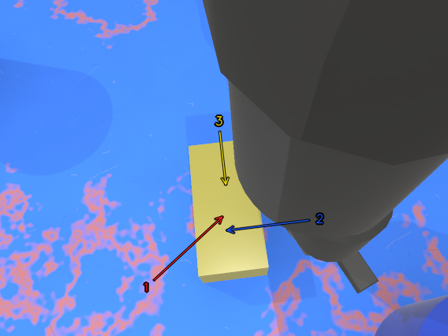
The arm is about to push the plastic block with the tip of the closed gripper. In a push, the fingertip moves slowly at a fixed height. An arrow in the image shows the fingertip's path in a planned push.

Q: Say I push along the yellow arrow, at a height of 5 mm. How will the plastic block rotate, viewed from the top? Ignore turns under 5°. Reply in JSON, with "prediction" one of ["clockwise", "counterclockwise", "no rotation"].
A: {"prediction": "no rotation"}
